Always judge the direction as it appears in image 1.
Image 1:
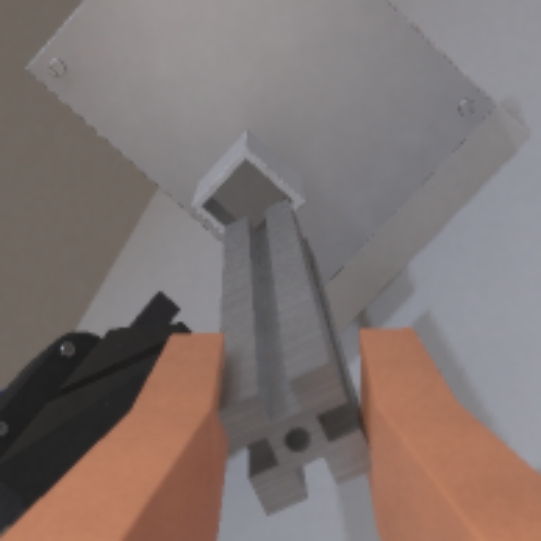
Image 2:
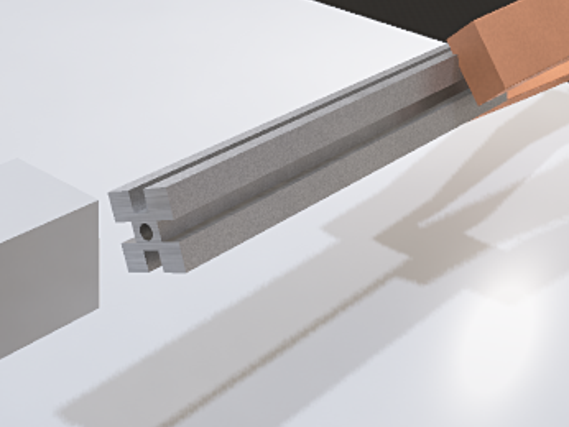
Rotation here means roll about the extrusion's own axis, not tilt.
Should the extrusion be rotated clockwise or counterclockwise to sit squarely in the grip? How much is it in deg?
23° clockwise
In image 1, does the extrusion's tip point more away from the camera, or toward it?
Away
